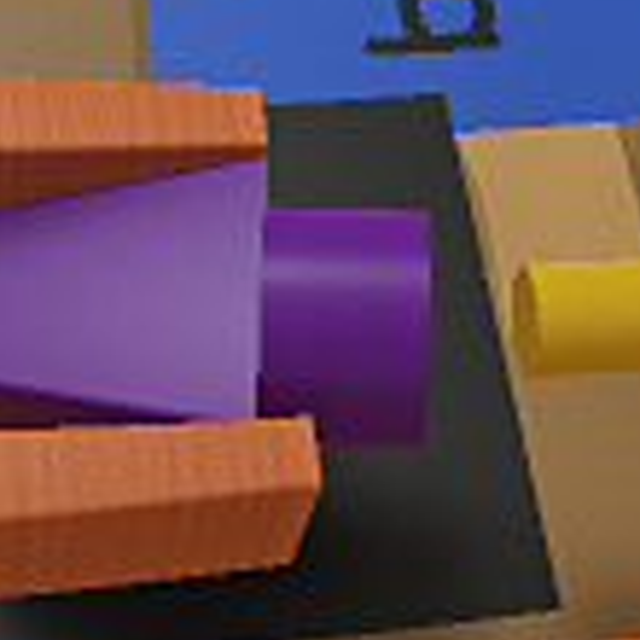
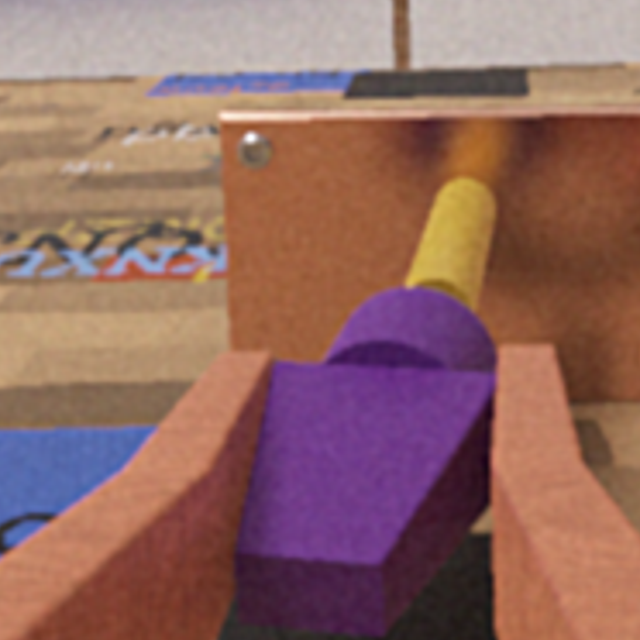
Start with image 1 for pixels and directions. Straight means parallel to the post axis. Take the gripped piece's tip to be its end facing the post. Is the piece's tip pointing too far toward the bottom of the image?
Yes
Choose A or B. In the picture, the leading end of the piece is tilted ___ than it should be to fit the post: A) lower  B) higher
A
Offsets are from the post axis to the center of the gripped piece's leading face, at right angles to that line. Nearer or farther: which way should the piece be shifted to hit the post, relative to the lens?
Nearer
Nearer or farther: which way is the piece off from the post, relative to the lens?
Farther
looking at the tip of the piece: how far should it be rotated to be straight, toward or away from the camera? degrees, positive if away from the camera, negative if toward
+8°
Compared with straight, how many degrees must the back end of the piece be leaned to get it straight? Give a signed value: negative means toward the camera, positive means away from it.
-8°
